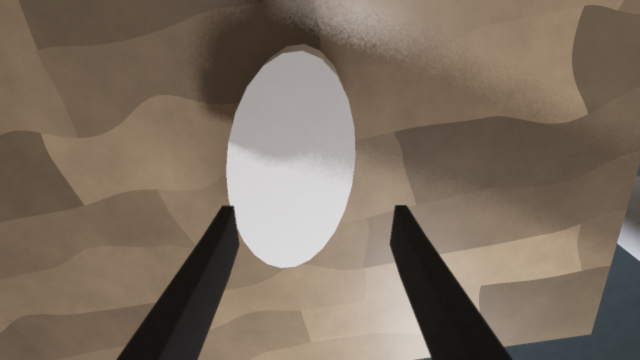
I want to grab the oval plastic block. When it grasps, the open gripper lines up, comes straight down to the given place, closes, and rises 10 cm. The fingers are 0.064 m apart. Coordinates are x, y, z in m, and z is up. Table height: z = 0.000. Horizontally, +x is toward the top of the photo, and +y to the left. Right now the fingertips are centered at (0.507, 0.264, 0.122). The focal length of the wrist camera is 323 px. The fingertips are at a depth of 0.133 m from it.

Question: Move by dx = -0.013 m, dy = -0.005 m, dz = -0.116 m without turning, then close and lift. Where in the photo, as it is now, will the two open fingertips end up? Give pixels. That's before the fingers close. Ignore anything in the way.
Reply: (279, 146) and (364, 146)

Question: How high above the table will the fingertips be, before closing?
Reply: 0.005 m

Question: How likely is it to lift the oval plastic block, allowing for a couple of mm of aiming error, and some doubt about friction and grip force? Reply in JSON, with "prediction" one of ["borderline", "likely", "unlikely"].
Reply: {"prediction": "unlikely"}

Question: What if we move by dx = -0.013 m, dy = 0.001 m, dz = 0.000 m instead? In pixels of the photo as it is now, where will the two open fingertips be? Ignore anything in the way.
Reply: (237, 251) and (385, 250)

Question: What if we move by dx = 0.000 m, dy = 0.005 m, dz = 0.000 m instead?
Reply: (224, 226) and (379, 225)

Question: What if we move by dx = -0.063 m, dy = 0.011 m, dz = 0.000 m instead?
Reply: (229, 328) and (356, 327)

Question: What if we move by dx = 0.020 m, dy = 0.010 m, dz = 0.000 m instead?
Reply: (205, 182) and (373, 182)
